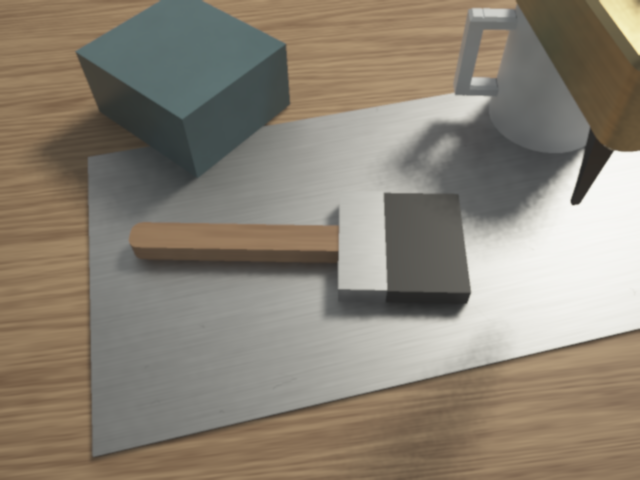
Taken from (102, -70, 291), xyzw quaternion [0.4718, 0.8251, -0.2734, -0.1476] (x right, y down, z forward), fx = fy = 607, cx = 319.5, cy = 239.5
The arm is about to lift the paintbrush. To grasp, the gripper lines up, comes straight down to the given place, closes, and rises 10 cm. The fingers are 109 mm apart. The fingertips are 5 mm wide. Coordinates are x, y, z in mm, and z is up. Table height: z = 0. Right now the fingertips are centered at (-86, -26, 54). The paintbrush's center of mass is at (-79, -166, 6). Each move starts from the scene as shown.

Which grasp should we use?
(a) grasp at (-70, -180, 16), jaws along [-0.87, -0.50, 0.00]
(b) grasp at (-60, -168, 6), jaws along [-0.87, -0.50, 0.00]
(b)

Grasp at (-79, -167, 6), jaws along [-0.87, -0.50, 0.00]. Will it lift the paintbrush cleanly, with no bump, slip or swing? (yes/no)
yes

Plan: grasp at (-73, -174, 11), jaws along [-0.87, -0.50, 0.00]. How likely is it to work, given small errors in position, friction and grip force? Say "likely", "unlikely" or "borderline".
borderline

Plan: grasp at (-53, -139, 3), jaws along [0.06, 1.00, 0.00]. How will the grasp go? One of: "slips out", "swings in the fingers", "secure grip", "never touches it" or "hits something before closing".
hits something before closing

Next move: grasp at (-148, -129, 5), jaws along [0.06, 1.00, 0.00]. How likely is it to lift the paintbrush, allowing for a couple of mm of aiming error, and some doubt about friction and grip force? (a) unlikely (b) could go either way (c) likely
a

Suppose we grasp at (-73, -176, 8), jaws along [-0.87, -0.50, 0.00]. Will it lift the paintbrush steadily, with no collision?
Yes.

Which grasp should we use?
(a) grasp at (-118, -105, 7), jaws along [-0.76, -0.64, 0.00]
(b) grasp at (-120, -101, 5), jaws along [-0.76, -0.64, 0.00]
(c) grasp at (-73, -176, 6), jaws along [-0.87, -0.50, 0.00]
(c)

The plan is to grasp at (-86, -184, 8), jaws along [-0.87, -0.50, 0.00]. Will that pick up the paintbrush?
Yes.

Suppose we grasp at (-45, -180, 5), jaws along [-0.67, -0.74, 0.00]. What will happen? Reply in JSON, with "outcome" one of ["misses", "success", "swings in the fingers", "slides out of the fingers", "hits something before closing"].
{"outcome": "success"}
